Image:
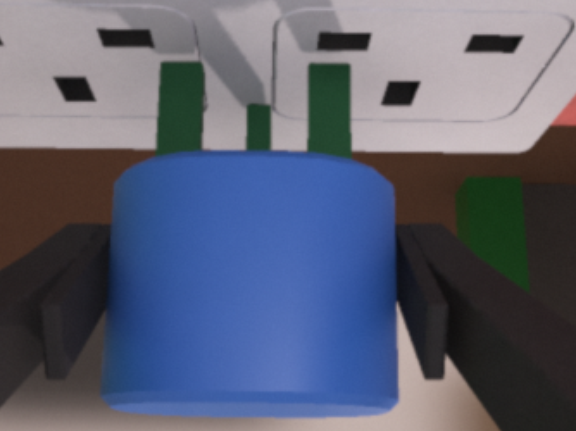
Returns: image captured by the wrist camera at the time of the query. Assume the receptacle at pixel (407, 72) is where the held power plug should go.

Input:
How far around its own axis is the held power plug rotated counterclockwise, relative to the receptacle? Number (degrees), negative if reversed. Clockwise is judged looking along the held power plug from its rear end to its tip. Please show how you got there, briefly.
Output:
Across its tip, its midline runs from [171, 92] to [345, 94]
Matched to the receptacle, that would run from [170, 91] to [345, 95]
So it's rolled about 2° counterclockwise
So: 2
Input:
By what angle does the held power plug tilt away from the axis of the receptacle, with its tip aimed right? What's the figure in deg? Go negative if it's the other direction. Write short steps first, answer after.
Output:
Tip at [258, 93]
50 mm back along its center line: [251, 406]
If it were straight, that would be at [255, 406]
The difference has a component of 3.9 px left
At about 6.79 px/mm, that's 3.9 / 6.79 = 0.6 mm
Its rear end leans asin(0.6 / 50) = 1° that way, so its tip points right
So: 1
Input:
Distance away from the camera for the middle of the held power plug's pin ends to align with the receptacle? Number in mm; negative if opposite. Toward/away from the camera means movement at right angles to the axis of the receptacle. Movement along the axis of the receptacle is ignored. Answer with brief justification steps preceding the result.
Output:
Tip at [258, 93], receptacle at [407, 72]
Gap along the axis ≈ 1.3 mm
Pushed straight in, it lands at [258, 86]
Its miss has a component of 9.3 px away from the camera
Scale that way ≈ 2.84 px/mm
Offset = 9.3 / 2.84 = 3.3 mm
So: -3.3
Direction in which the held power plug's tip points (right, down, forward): [0.01, -0.97, 0.25]
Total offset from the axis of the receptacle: 24.1 mm
